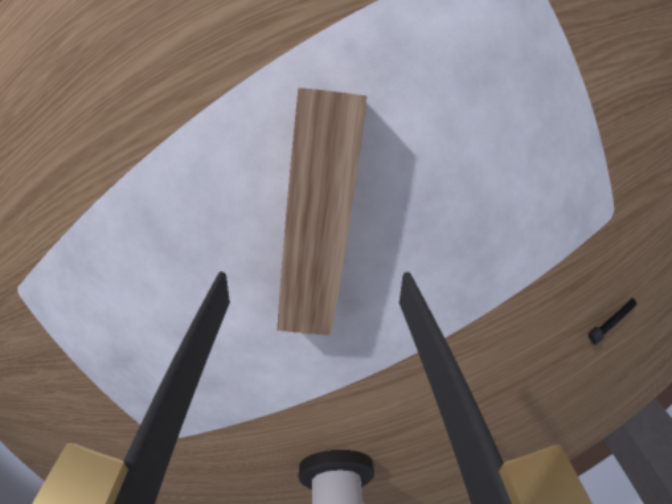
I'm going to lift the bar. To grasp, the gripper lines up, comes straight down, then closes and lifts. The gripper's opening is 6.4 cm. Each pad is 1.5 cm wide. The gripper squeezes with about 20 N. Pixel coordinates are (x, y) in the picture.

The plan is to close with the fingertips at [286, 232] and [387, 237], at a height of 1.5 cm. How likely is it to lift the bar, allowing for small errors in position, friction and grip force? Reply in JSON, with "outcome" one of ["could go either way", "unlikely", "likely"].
{"outcome": "could go either way"}
